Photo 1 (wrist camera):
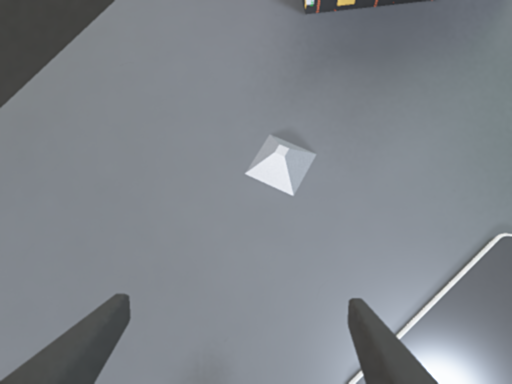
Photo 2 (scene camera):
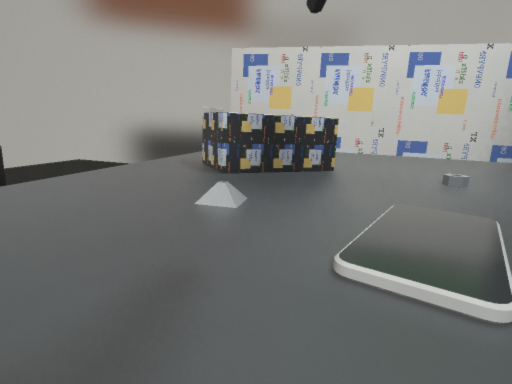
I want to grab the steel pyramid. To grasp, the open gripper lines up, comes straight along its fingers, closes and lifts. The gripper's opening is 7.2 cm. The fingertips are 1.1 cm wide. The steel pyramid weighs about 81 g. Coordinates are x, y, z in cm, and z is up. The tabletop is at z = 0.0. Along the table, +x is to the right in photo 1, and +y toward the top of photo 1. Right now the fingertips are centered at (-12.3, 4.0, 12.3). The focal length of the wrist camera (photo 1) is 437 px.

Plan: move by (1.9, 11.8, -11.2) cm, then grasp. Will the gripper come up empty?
Yes.

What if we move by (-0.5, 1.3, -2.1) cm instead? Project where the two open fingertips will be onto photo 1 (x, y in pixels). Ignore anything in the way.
(137, 285) and (322, 288)

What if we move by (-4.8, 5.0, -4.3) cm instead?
(69, 220) and (220, 223)
